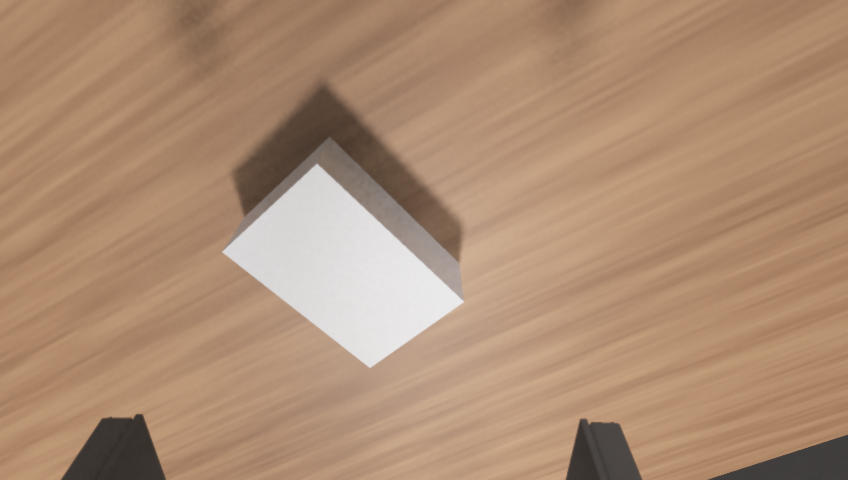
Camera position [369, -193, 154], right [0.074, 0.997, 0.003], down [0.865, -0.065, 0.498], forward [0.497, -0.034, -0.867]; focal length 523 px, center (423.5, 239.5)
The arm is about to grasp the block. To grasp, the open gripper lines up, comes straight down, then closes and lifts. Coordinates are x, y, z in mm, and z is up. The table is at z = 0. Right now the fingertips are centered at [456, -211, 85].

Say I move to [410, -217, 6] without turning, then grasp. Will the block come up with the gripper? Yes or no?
No

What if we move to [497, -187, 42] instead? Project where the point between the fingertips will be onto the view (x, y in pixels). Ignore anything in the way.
[471, 420]
